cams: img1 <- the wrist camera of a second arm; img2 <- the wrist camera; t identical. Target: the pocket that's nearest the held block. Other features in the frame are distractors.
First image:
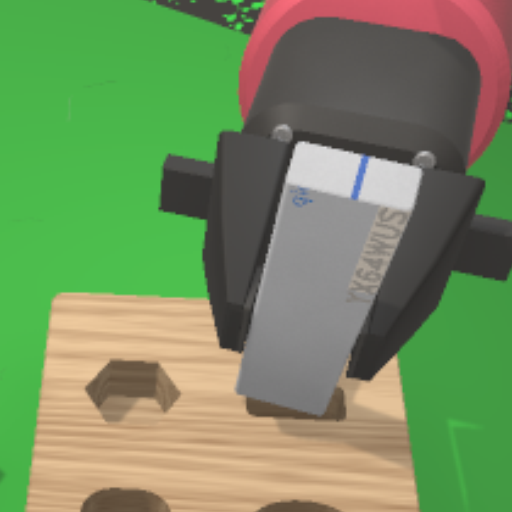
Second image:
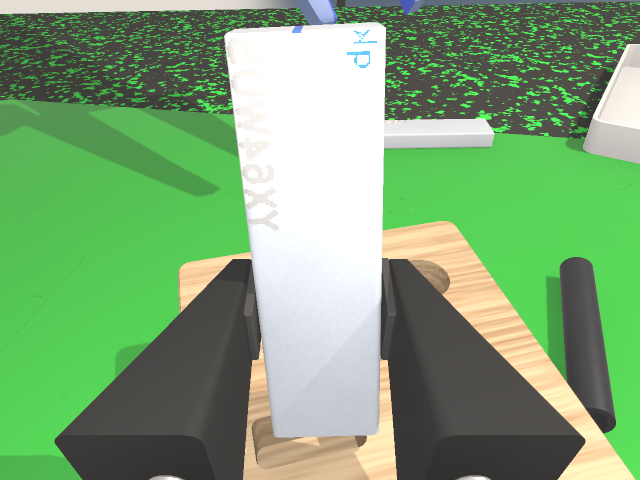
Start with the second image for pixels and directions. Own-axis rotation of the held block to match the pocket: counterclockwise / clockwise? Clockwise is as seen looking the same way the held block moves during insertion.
counterclockwise
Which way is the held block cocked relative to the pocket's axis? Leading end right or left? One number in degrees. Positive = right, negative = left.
2
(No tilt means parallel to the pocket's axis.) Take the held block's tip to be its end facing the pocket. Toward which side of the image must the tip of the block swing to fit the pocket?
Left
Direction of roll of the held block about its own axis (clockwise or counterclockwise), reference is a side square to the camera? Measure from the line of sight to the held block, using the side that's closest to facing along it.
clockwise
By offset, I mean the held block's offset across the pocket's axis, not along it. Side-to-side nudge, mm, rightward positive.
-4.0 mm
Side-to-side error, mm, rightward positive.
4.0 mm
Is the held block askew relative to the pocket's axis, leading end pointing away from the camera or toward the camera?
toward
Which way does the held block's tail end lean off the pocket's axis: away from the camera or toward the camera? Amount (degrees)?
away, 14°
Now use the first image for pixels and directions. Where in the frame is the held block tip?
(282, 388)
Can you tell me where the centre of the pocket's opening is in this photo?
(295, 400)
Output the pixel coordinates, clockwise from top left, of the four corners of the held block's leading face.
(243, 360), (332, 383), (323, 417), (233, 393)
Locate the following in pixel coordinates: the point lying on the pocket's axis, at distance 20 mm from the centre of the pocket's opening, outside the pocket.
(310, 346)
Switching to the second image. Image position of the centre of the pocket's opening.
(308, 432)
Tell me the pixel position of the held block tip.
(325, 419)
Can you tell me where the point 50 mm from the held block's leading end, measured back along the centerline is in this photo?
(315, 223)
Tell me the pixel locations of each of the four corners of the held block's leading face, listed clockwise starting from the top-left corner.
(276, 403), (375, 401), (379, 436), (272, 438)
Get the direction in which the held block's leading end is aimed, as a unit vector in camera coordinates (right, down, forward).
[0.04, 0.89, 0.46]
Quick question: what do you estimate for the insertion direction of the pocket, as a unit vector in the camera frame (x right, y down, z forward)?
[0.00, 0.75, 0.66]
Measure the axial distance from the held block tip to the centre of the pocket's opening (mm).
4.3 mm
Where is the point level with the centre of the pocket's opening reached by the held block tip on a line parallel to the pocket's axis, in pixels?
(325, 428)
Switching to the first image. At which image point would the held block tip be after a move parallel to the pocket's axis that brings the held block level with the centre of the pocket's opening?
(279, 399)
